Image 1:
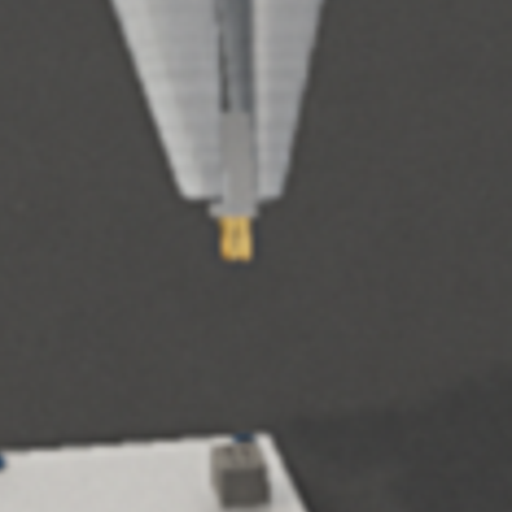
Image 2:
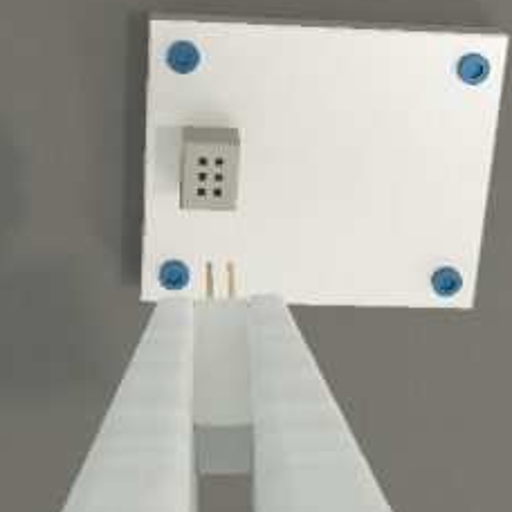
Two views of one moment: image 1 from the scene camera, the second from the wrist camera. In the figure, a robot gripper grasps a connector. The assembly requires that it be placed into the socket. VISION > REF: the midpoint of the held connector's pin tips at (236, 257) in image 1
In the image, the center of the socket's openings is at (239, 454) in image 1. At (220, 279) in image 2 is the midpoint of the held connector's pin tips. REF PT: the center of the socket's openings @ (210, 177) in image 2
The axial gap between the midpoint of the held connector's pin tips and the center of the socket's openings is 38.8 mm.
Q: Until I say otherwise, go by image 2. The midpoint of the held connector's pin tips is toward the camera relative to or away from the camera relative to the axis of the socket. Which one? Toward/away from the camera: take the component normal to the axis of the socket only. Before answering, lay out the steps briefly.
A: Image 2: tip at (220, 279), socket at (210, 177)
Image 1: tip at (236, 257), socket at (239, 454)
Let g be the gap along the axis, d the offset away from image 2's camera, and s the offset to the right in image 2
s ≈ -0.2 mm
In image 2 it looks 12.5 mm out along the axis: 0.34 g + 0.94 d = 12.5
In image 1 it looks 35.1 mm out along the axis: 0.91 g + 0.39 d - 0.13 s = 35.1
Solving: g = 38.9 mm, d = -0.8 mm
So: Toward

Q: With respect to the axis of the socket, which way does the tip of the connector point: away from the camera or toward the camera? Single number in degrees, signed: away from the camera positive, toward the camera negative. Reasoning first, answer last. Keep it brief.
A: Tip at (220, 279)
20 mm back along its center line: (222, 409)
If it were straight, that would be at (228, 360)
The difference has a component of 53.5 px away from the camera
At about 8.27 px/mm, that's 53.5 / 8.27 = 6.5 mm
Its rear end leans asin(6.5 / 20) = 19° that way, so its tip points toward the camera
So: -19

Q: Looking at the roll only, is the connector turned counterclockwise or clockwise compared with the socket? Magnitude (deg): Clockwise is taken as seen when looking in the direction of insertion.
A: Counterclockwise, 4°
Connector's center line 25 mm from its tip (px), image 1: (226, 114)
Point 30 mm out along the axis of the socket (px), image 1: (235, 302)
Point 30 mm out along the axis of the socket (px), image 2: (218, 254)
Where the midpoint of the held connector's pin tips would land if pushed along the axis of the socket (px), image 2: (208, 173)
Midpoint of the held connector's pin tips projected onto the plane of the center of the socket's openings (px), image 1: (241, 455)
